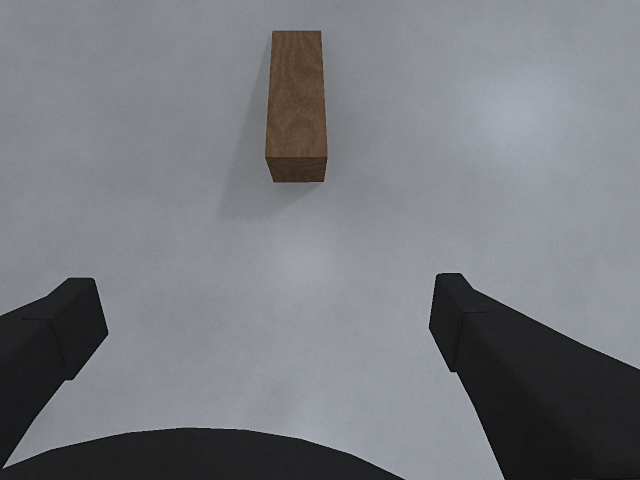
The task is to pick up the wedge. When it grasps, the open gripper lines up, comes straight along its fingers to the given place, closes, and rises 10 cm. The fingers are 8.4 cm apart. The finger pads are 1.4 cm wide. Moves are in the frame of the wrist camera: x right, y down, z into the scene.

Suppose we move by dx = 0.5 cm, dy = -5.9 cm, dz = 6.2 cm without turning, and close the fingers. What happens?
It's held firmly, and lifts cleanly.

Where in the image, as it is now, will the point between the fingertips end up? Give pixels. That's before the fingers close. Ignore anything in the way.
(300, 139)

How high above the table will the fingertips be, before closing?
1.0 cm
